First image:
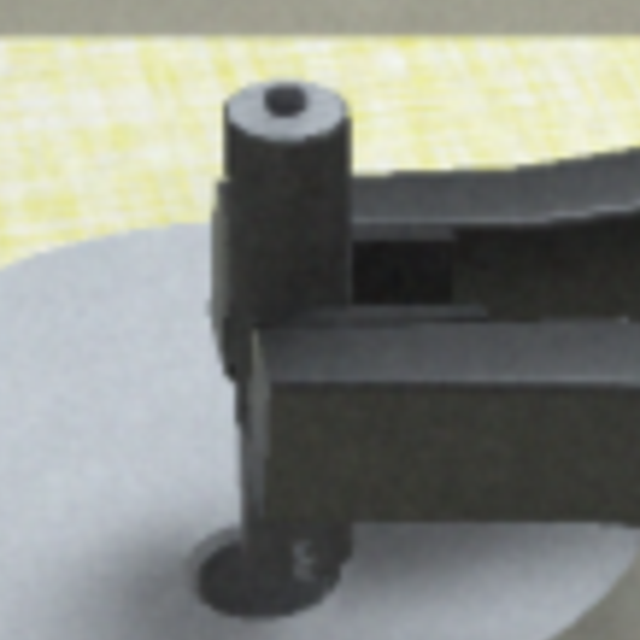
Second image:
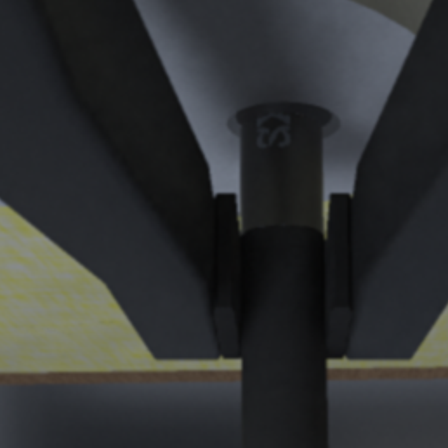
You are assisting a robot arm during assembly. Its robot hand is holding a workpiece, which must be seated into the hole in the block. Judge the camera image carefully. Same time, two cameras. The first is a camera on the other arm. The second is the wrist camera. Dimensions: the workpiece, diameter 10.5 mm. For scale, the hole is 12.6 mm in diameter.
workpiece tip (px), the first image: (298, 547)
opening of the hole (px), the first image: (262, 569)
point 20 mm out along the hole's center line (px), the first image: (252, 386)
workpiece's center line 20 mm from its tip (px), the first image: (293, 362)
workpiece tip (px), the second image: (281, 127)
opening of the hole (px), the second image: (283, 124)
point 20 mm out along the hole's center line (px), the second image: (284, 274)
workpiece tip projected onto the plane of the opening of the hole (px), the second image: (280, 114)
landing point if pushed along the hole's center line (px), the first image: (299, 563)

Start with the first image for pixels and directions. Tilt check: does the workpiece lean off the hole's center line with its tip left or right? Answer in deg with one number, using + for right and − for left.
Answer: -1

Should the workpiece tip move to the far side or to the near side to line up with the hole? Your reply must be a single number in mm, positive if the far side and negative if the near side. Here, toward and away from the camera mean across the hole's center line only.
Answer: -0.8

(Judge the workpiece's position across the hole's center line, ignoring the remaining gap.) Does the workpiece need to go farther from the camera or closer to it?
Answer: Closer to the camera, by 0.8 mm.

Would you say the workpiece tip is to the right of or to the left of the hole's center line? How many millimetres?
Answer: right, 3.4 mm

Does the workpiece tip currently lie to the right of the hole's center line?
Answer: yes

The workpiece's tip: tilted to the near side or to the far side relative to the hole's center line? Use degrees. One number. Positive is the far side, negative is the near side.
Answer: 0
